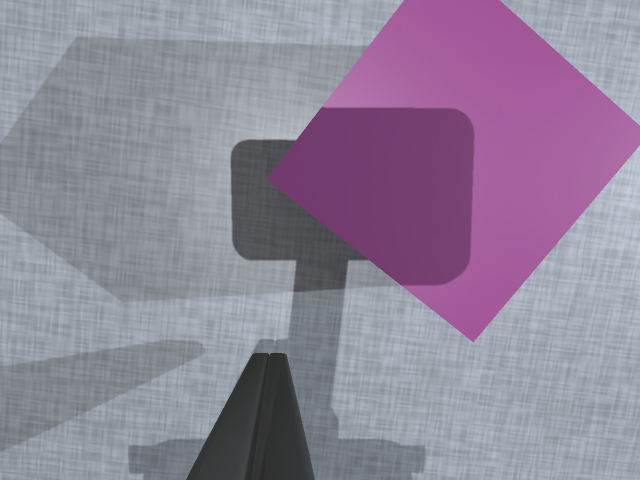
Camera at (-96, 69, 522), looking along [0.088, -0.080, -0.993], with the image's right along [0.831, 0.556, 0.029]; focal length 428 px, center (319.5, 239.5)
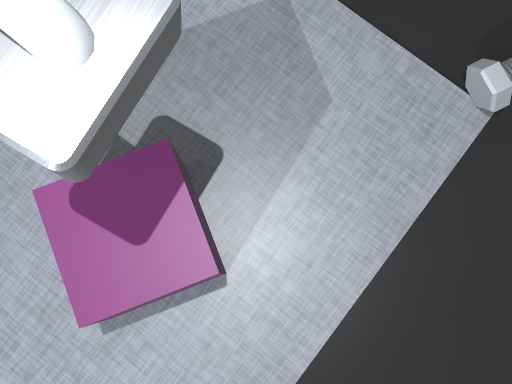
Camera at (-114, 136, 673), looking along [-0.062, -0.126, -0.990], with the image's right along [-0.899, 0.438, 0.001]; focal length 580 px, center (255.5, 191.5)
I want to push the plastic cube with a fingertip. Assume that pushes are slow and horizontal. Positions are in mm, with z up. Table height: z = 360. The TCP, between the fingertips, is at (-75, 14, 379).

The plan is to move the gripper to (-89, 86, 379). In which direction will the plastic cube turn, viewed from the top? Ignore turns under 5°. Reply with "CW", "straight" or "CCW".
CW

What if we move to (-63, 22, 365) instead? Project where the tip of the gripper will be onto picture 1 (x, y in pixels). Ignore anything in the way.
(310, 341)
